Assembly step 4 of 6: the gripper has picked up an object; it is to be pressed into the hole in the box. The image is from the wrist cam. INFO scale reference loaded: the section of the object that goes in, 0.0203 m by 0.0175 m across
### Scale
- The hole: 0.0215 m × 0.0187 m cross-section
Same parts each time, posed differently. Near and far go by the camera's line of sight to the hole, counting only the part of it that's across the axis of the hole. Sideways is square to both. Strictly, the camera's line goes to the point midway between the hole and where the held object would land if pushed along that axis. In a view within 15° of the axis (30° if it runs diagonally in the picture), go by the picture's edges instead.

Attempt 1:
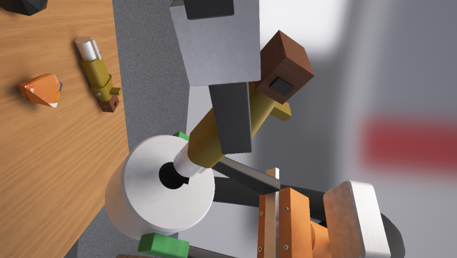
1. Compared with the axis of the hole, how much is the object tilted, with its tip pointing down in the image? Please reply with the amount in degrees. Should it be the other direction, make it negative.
11

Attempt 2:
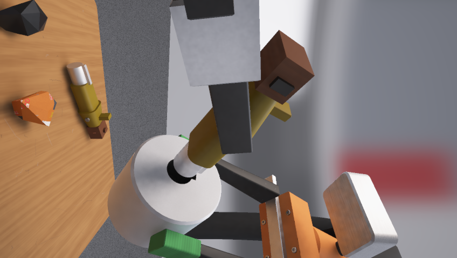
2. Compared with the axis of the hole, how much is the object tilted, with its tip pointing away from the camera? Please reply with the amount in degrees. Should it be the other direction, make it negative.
0

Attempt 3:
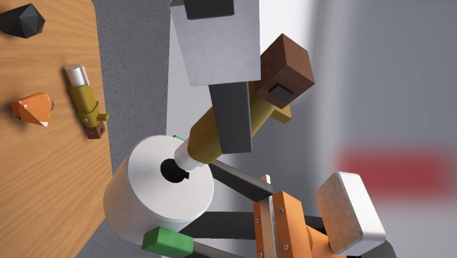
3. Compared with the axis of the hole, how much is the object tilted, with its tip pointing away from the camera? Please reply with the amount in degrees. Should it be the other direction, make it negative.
4

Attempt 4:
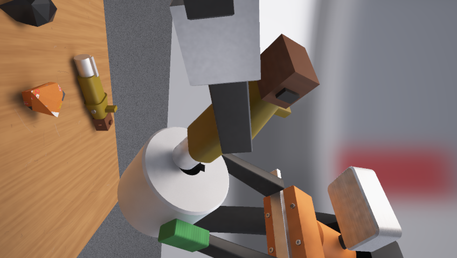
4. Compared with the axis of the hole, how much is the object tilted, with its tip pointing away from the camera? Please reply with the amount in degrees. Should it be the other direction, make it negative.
3

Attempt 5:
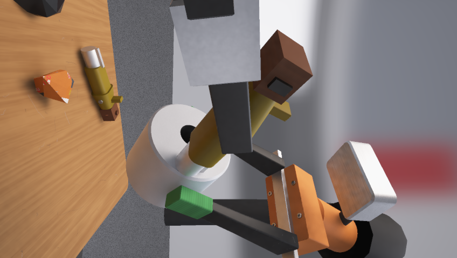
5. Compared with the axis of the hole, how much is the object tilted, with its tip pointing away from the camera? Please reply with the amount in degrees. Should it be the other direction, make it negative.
0

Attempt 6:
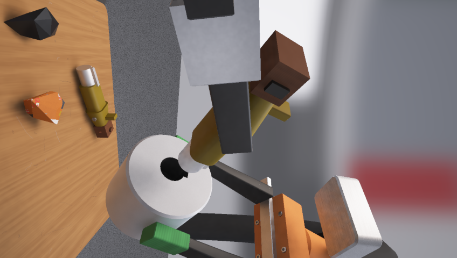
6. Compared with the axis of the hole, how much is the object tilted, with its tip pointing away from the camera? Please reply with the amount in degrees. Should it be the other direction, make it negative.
4

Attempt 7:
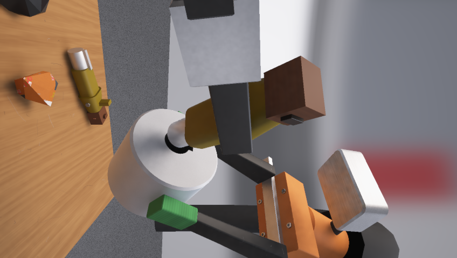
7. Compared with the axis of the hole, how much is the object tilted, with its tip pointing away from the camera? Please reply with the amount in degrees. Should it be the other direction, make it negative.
14

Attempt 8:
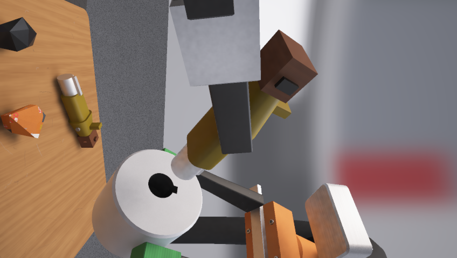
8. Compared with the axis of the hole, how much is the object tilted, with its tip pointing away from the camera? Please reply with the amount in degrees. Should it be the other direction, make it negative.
-3
